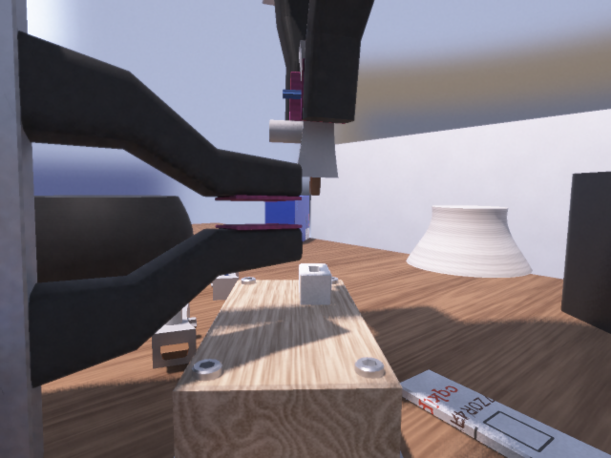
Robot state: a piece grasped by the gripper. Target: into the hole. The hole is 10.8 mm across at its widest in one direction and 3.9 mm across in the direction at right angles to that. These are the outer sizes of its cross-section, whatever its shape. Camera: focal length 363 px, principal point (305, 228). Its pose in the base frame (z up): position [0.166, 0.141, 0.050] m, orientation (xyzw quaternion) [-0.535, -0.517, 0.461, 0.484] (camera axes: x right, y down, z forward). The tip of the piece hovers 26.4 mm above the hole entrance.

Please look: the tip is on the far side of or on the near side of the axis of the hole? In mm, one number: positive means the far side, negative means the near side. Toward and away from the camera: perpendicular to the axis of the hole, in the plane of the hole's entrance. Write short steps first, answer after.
Tip at (314, 194), hole at (314, 268)
Gap along the axis ≈ 26.4 mm
Pushed straight in, it lands at (313, 270)
Its miss has a component of 1.5 px to the near side
Scale that way ≈ 0.62 px/mm
Offset = 1.5 / 0.62 = 2.4 mm
Final answer: -2.4
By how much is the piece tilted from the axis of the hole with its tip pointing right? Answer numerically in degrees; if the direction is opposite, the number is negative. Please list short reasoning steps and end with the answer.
Tip at (314, 194)
20 mm back along its center line: (317, 134)
If it were straight, that would be at (315, 135)
The difference has a component of 1.9 px right
At about 2.98 px/mm, that's 1.9 / 2.98 = 0.6 mm
Its tail end leans asin(0.6 / 20) = 2° that way, so its tip points left
Final answer: -2
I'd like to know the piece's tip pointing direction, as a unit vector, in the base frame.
[-0.05, -0.03, -1.00]
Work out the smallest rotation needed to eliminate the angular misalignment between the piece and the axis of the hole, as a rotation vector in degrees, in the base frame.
[2, -3, 0]
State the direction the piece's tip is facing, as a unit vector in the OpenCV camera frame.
[-0.04, 0.99, 0.16]
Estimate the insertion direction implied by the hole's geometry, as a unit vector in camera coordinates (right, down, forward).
[-0.01, 0.99, 0.11]
